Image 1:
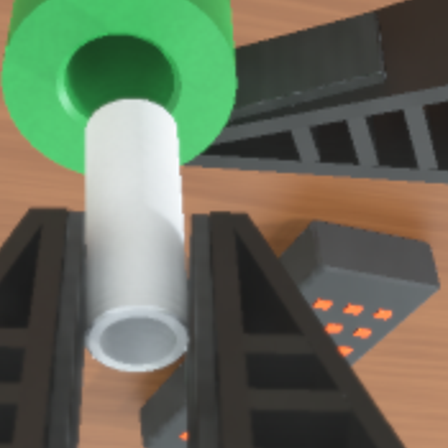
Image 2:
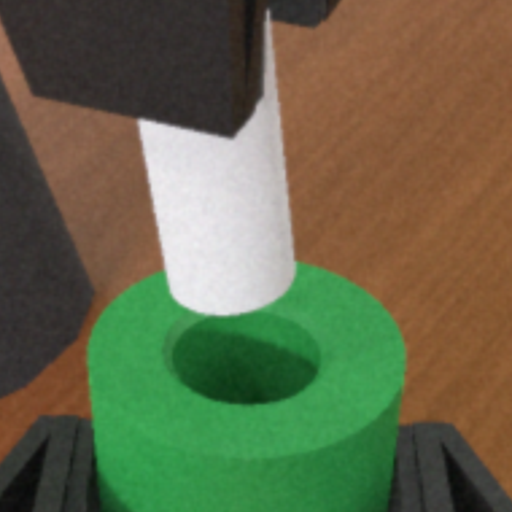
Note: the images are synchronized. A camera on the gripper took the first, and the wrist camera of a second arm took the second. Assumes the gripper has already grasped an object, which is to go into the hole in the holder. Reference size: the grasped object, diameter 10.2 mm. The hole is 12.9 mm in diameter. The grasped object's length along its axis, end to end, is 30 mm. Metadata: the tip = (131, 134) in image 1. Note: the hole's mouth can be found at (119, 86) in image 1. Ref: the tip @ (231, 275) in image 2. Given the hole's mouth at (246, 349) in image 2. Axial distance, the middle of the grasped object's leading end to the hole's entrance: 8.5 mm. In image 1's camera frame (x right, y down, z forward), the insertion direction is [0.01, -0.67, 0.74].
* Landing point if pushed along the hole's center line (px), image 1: (132, 92)
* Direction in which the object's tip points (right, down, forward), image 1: [-0.03, -0.75, 0.66]
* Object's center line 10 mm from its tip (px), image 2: (216, 166)
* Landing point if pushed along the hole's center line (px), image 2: (231, 357)
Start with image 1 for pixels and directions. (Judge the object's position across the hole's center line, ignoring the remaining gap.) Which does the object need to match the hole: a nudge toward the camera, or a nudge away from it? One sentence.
It needs a nudge toward the camera.
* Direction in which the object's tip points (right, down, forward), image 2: [0.12, 0.69, 0.72]
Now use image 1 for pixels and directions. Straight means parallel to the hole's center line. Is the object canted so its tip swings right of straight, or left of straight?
Left
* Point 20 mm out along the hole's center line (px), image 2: (250, 139)
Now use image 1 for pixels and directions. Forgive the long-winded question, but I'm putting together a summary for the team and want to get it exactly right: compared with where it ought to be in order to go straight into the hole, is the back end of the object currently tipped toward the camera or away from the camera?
Away
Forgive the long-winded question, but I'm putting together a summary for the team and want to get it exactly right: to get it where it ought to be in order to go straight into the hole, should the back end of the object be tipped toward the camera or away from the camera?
Toward
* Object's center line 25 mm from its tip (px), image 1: (136, 303)
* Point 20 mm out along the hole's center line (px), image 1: (113, 191)
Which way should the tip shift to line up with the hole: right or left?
Left
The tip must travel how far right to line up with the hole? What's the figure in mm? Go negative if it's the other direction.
-2
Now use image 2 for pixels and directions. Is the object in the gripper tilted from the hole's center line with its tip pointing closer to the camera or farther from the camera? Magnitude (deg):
0°
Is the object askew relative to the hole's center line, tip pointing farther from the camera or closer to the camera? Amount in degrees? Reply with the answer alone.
0°
